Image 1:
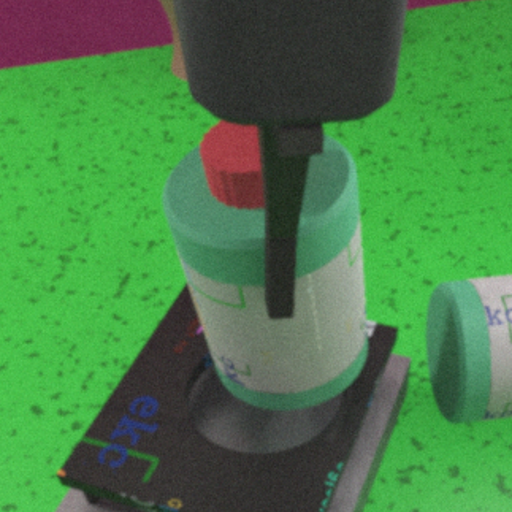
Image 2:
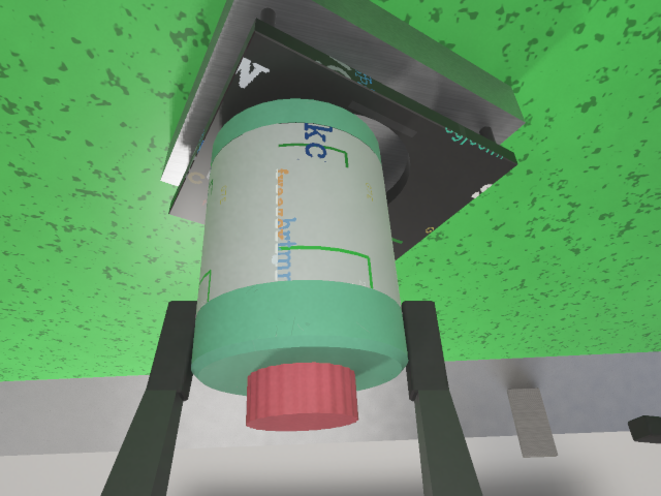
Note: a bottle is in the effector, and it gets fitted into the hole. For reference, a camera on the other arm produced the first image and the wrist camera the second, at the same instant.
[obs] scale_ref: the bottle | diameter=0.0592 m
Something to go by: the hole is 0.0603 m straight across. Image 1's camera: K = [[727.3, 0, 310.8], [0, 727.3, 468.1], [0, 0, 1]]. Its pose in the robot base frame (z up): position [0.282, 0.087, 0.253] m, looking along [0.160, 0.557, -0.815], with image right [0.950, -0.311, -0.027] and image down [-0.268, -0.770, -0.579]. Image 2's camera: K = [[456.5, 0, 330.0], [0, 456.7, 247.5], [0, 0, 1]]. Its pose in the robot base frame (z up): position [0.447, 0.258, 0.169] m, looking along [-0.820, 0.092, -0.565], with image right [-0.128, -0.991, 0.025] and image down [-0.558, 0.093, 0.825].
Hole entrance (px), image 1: (263, 389)
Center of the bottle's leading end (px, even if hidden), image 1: (291, 352)
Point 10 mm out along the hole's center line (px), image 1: (261, 371)
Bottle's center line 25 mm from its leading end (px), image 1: (282, 305)
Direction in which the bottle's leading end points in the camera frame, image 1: [0.11, 0.54, 0.83]
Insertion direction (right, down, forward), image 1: [0.03, 0.58, 0.82]
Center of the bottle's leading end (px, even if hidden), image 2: (297, 158)
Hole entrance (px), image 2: (332, 174)
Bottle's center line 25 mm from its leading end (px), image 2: (298, 216)
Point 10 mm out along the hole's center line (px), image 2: (333, 194)
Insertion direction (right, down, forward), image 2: [-0.03, -0.82, 0.56]
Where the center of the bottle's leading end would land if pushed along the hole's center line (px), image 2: (297, 150)
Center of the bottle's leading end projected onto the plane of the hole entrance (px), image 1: (292, 360)
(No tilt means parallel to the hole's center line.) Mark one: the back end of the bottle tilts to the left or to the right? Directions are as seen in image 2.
right
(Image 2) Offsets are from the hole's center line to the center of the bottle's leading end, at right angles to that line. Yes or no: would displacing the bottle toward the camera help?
No
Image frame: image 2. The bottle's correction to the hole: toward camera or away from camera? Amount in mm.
Away from camera, 13.0 mm.
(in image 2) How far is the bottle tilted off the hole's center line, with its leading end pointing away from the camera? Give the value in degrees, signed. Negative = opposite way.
-5
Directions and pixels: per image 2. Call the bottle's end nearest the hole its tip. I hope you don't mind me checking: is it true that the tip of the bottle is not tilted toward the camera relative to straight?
No
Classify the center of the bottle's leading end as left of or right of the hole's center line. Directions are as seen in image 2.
Left
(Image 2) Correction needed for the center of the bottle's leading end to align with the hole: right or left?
Right
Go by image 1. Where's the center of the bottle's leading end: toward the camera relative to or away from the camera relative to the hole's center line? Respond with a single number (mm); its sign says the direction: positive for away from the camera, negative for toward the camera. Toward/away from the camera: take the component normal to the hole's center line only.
14.1
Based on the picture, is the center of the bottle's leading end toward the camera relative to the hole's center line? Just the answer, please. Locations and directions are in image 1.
No
